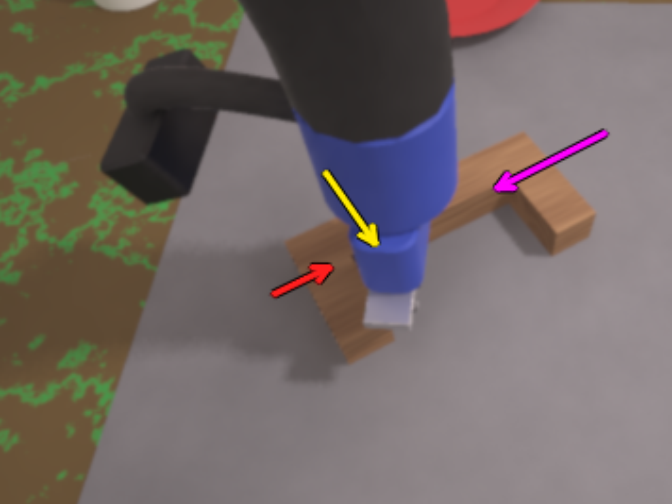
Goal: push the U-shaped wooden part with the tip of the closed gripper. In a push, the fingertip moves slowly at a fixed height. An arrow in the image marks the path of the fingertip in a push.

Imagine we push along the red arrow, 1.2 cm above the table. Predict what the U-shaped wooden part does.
It slides along with almost no turn.
